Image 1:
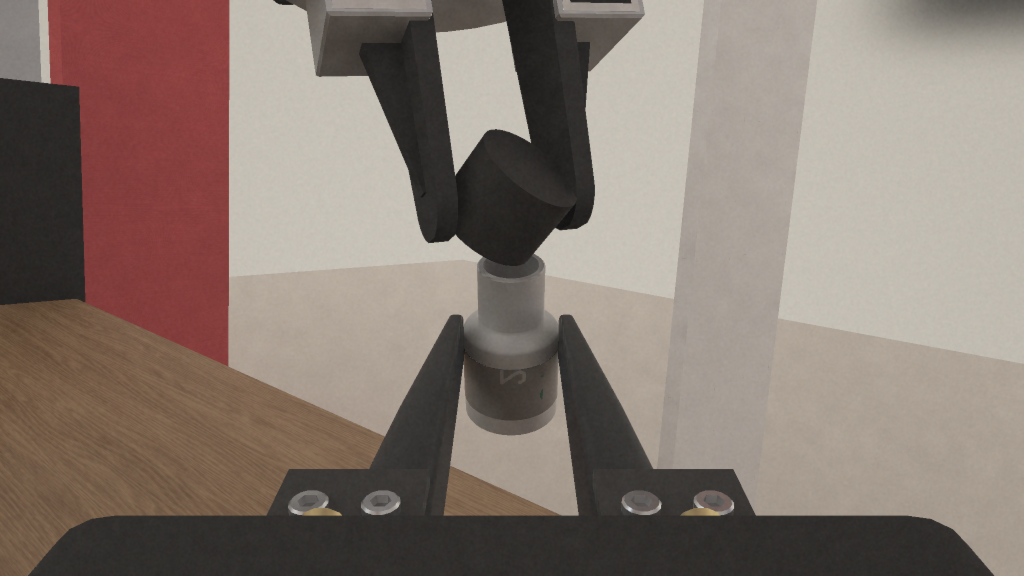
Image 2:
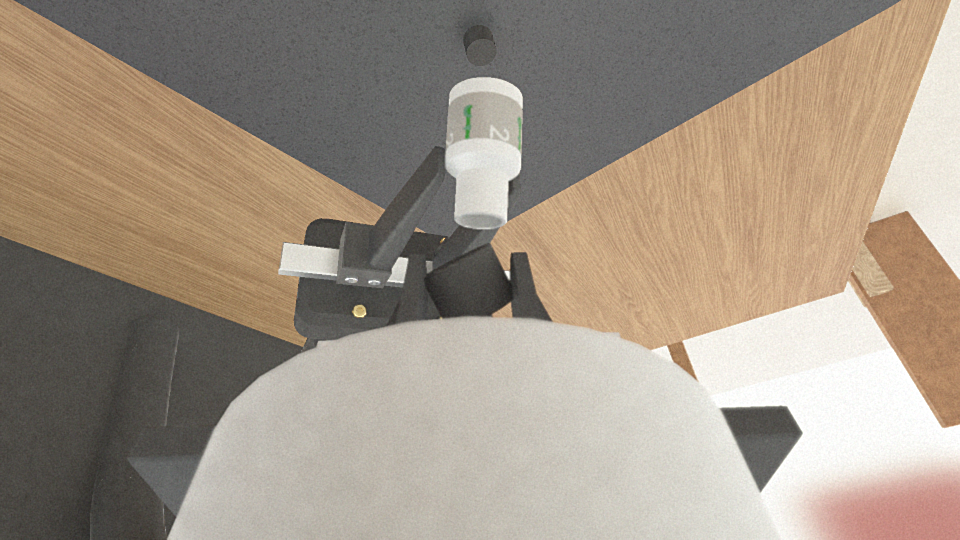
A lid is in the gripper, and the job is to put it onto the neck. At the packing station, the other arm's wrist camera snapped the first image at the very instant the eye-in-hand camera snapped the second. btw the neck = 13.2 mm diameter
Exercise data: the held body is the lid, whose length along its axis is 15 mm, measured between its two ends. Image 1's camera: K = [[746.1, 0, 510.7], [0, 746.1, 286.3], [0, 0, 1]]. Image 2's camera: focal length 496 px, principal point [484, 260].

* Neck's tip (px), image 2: [480, 221]
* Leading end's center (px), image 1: [485, 227]
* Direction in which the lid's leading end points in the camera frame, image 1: [-0.56, 0.67, 0.49]
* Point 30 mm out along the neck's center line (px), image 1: [511, 110]
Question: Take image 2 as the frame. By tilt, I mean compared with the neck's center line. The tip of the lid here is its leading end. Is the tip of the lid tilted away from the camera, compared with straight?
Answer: No
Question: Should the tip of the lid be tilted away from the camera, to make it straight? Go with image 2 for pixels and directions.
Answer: Yes
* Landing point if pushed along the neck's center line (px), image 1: [485, 274]
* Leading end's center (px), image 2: [455, 260]
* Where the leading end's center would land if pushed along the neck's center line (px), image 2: [457, 223]
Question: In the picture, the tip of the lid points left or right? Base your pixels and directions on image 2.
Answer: left
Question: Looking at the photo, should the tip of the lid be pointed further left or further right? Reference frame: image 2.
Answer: It should be pointed further right.
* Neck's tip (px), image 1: [511, 264]
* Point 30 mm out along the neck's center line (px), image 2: [475, 342]
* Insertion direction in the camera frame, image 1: [0.00, 0.86, 0.50]
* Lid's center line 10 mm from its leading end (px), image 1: [516, 187]
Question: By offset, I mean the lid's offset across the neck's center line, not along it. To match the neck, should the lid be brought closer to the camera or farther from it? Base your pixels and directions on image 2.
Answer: Closer
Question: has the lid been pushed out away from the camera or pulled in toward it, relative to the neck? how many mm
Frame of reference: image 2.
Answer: pushed out away from the camera, 2.2 mm
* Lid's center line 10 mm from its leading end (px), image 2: [473, 295]
